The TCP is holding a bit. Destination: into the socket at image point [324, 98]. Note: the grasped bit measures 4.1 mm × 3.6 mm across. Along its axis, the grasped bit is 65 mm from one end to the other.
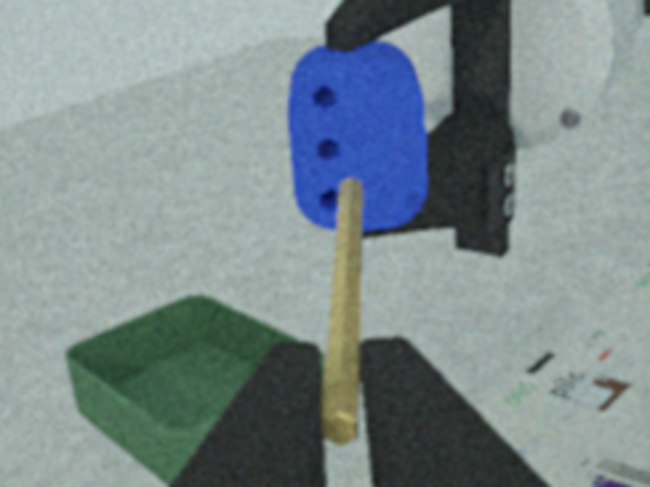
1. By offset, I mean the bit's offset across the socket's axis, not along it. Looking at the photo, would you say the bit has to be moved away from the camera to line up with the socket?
No

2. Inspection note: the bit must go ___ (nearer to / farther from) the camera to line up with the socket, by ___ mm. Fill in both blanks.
Nearer to, 7.4 mm

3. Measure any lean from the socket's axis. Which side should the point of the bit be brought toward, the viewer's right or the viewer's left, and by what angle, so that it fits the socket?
The viewer's left, 2°

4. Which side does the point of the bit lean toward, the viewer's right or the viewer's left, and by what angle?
The viewer's right, 2°

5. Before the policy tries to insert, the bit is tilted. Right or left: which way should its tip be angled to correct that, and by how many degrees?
Left, 2 degrees

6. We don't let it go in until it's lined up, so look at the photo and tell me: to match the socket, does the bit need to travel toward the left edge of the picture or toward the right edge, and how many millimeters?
Toward the left edge, 4.2 mm

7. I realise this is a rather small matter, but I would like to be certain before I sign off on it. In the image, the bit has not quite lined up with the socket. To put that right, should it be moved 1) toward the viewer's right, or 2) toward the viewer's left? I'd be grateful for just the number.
2

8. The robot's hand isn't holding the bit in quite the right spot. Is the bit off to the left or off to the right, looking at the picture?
It's off to the right.
